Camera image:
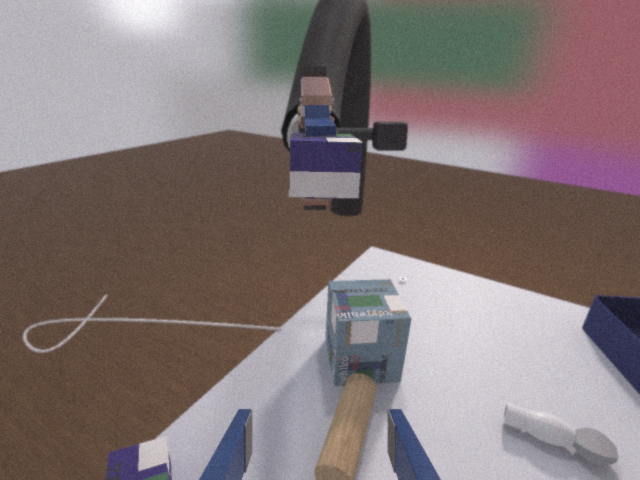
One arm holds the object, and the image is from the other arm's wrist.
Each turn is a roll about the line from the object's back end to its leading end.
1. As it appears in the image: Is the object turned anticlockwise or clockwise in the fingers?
clockwise
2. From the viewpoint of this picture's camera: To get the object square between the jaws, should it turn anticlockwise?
yes
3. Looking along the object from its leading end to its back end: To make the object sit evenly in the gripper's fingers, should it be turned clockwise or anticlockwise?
anticlockwise
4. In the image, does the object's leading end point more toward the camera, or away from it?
toward
